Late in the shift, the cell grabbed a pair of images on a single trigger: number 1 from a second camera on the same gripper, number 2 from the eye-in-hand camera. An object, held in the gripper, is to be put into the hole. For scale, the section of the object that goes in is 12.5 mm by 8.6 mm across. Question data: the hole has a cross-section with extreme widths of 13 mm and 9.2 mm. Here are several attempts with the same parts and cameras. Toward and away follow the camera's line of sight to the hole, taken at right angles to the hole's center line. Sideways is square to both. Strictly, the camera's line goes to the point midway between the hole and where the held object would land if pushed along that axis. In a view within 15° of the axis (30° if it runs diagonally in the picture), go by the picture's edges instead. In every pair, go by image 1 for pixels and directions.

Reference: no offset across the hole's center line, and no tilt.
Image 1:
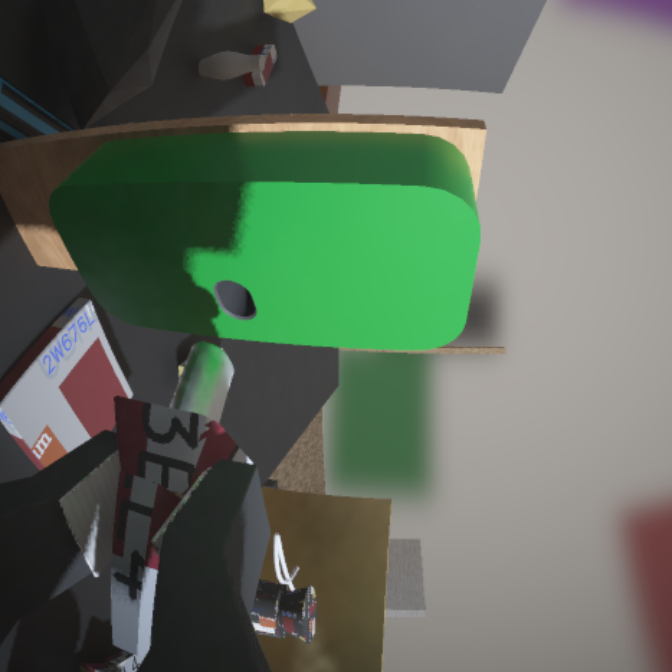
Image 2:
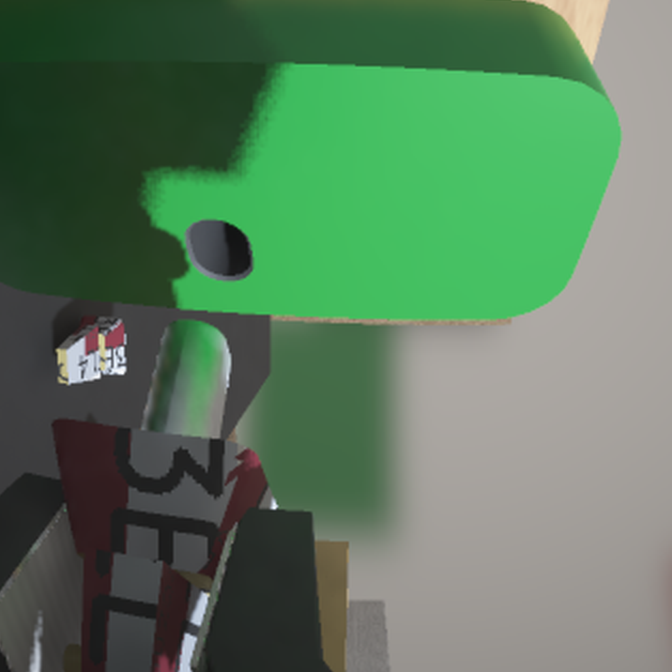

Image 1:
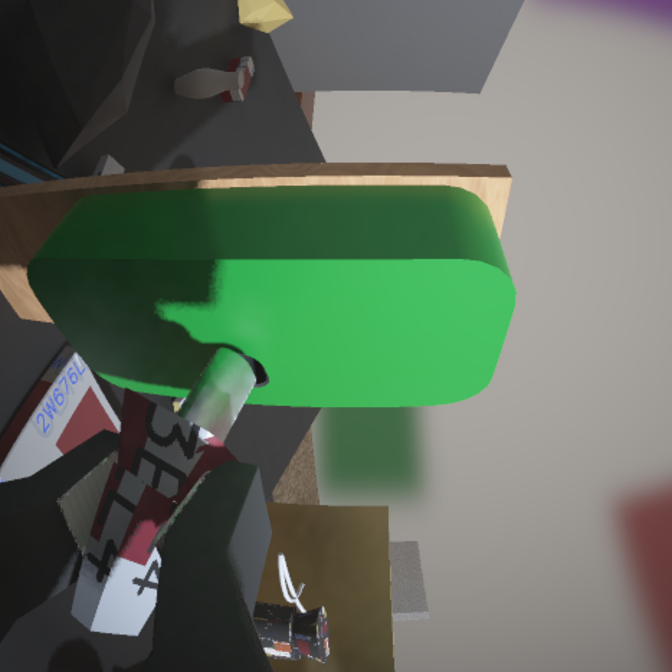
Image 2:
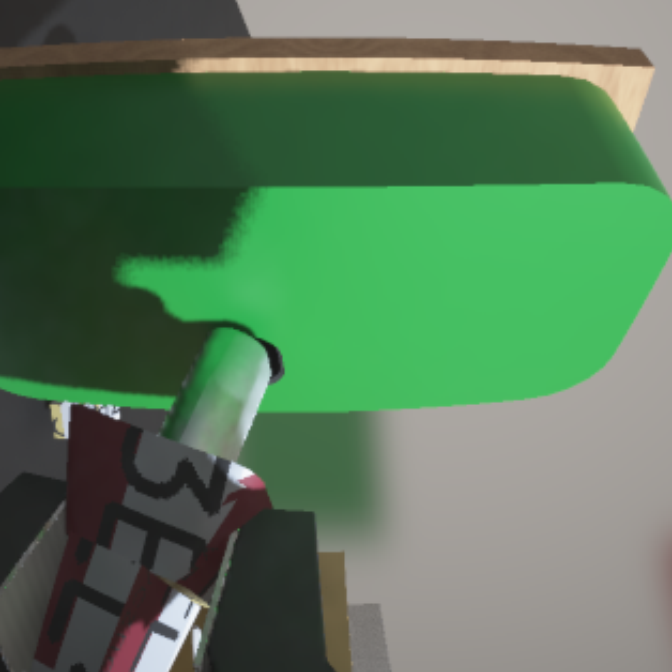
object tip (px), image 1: (237, 365)

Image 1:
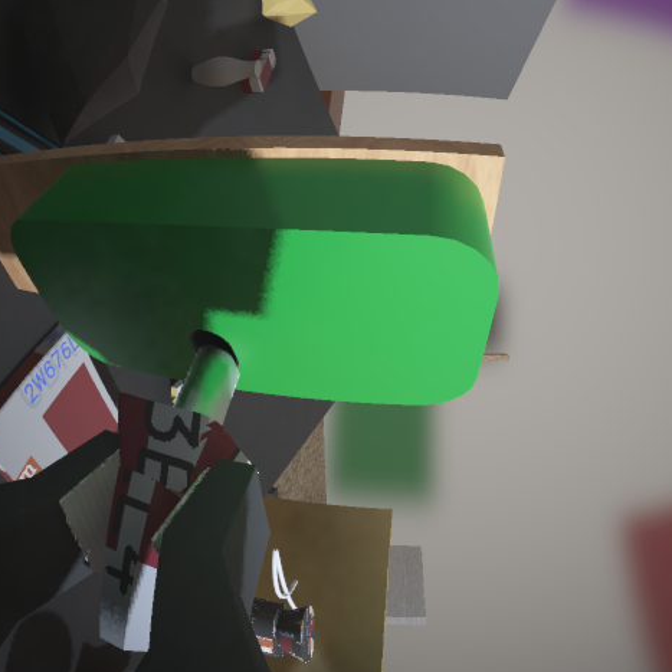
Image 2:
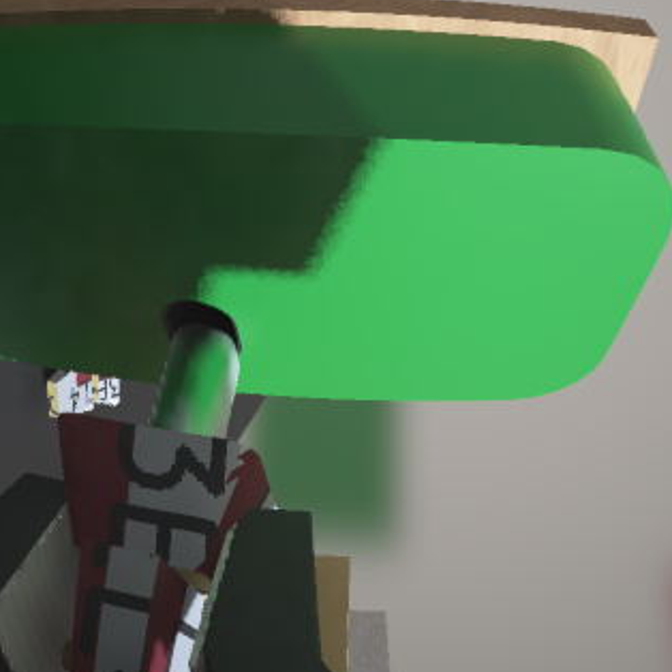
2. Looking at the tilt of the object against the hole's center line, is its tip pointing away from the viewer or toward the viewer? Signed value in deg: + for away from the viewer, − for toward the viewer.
+0.6
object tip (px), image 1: (219, 361)
